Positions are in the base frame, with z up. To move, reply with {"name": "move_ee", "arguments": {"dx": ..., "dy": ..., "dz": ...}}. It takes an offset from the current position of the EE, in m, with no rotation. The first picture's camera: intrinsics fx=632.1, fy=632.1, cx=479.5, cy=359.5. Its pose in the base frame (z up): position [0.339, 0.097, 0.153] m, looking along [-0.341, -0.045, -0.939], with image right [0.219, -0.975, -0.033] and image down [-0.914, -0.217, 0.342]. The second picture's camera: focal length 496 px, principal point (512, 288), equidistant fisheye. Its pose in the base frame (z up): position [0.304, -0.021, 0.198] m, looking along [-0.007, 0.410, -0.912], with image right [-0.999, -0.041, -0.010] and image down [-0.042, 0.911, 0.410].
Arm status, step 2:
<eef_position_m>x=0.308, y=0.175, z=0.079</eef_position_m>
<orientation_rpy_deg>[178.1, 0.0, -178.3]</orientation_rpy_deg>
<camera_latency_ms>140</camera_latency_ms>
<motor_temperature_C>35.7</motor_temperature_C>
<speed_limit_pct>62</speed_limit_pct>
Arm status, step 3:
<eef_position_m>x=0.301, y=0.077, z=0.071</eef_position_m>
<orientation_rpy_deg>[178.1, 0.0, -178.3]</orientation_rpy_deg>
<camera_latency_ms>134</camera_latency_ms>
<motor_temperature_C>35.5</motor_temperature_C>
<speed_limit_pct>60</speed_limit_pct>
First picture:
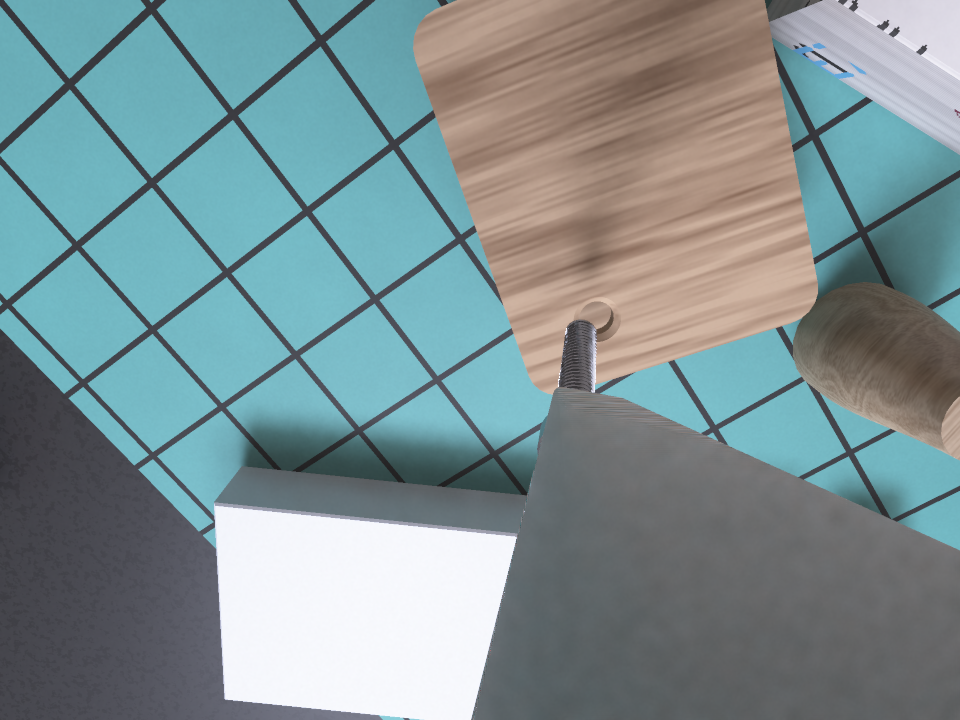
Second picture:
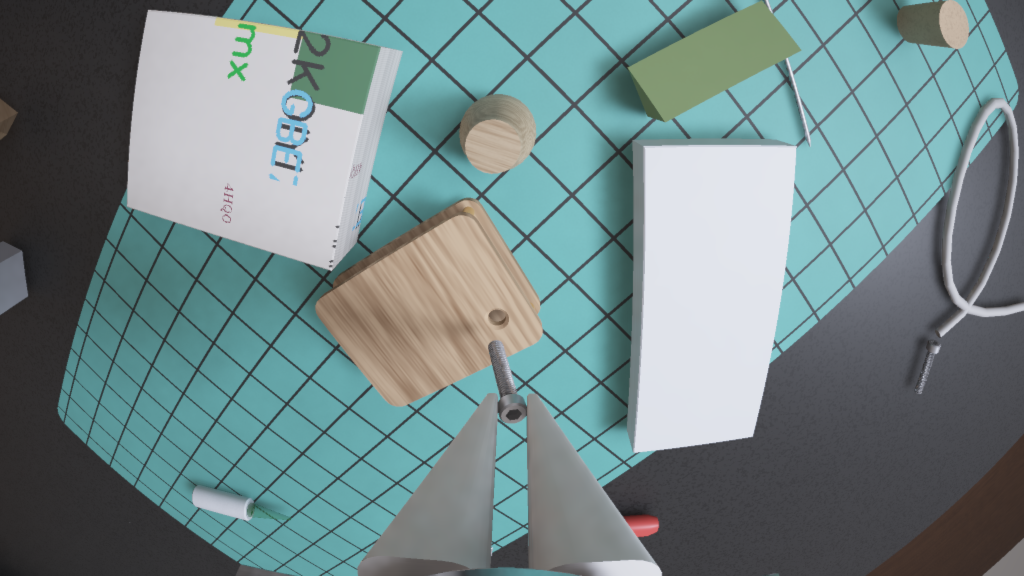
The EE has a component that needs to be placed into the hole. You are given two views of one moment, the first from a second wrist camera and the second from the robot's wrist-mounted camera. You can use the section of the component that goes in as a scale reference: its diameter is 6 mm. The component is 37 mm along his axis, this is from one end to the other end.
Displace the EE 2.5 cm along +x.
{"name": "move_ee", "arguments": {"dx": 0.025, "dy": 0.000, "dz": 0.000}}
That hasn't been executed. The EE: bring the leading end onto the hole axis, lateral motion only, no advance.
{"name": "move_ee", "arguments": {"dx": 0.000, "dy": -0.005, "dz": 0.000}}
